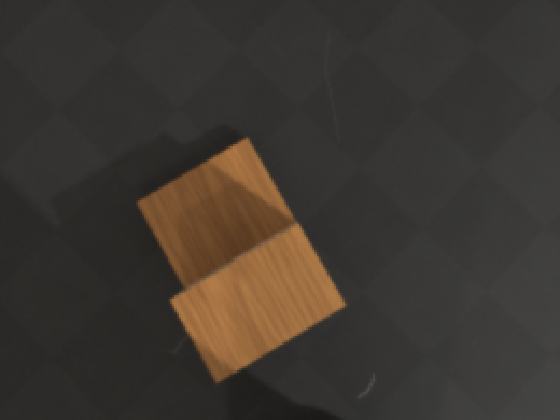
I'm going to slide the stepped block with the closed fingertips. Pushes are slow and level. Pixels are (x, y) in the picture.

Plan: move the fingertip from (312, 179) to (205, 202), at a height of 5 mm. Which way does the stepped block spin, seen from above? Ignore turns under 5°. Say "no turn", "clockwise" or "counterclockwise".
counterclockwise
